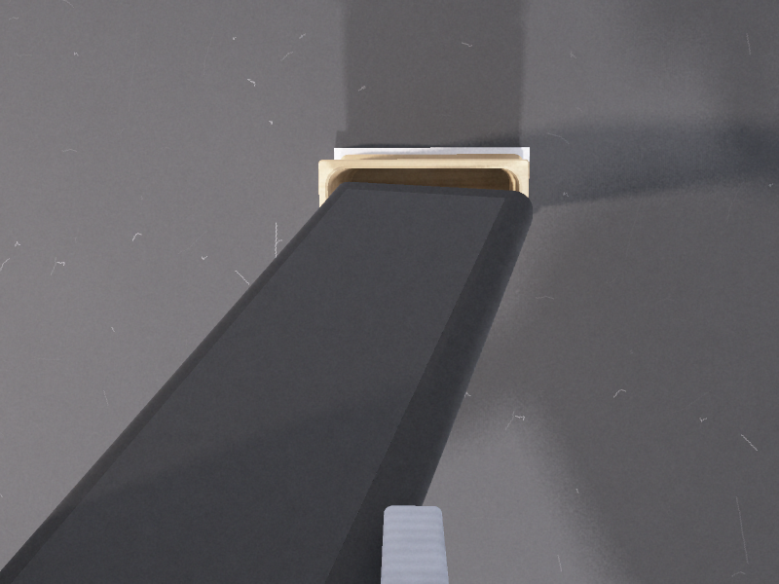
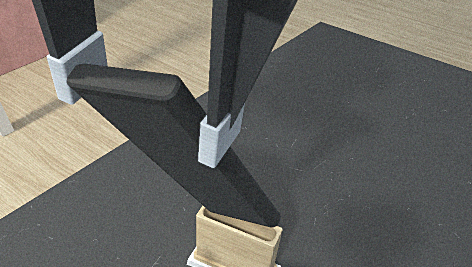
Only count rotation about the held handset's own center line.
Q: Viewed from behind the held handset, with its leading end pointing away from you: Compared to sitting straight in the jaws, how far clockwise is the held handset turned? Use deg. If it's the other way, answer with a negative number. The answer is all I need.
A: -6
